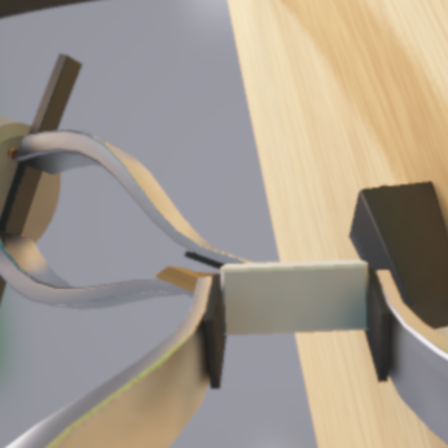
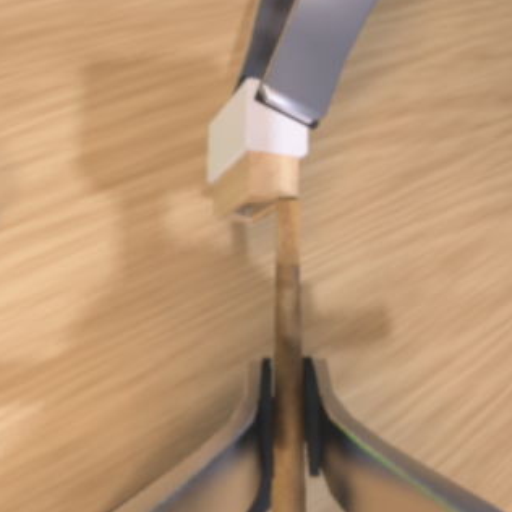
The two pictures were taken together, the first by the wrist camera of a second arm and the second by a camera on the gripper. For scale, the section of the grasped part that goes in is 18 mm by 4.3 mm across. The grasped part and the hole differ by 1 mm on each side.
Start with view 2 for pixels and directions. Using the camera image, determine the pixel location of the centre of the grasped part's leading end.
[287, 198]
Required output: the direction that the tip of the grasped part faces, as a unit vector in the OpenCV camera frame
[-0.01, -0.98, -0.18]
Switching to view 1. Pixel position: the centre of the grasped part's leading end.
[182, 280]
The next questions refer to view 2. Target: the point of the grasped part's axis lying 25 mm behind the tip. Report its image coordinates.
[288, 322]
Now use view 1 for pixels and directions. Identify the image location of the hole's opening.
[292, 288]
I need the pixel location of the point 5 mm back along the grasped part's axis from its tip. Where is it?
[190, 280]
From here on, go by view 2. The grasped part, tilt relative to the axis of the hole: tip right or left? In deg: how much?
1.4° left
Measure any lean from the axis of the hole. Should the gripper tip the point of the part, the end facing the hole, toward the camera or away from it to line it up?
Away from it
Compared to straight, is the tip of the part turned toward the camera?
Yes
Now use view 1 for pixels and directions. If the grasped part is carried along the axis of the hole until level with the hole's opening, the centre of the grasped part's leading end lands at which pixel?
[180, 281]
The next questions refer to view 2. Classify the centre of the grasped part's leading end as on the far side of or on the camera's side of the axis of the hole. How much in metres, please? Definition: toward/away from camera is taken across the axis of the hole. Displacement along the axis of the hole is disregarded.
0.0278 m to the camera's side
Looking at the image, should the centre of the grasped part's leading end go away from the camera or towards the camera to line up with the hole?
away
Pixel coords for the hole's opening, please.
[252, 210]
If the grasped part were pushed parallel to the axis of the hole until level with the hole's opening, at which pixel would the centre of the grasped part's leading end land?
[287, 178]
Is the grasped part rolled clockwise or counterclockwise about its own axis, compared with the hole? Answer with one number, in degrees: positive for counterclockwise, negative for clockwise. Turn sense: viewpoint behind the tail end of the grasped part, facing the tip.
+20.8
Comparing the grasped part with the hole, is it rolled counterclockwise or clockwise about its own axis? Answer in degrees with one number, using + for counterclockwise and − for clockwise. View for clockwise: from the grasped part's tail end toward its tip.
+20.8
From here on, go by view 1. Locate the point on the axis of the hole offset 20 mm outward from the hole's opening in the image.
[291, 281]
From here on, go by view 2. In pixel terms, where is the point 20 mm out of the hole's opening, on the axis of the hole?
[250, 294]
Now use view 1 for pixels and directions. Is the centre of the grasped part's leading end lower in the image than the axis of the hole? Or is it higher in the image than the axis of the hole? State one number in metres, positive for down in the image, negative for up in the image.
-0.0016
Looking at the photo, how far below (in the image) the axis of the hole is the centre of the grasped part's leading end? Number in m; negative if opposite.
-0.0016
